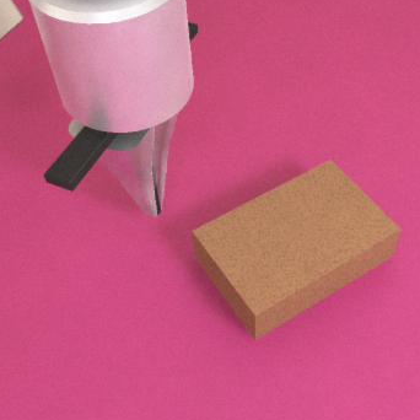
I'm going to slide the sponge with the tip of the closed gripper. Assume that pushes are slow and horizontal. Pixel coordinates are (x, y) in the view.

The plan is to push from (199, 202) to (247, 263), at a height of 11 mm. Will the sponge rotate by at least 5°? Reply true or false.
true
